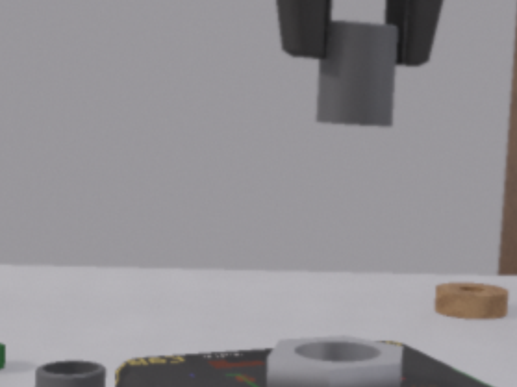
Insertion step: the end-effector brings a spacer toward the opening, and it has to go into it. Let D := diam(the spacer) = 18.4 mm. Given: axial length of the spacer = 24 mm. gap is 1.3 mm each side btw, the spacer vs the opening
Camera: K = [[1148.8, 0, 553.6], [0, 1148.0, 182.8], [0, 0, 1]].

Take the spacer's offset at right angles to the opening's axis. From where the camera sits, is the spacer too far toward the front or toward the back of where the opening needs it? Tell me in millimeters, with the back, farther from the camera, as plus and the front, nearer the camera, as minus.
+3.4 mm
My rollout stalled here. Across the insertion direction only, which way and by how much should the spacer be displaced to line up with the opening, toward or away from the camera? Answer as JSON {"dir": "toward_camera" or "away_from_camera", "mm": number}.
{"dir": "toward_camera", "mm": 3.4}
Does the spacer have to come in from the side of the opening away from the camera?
Yes
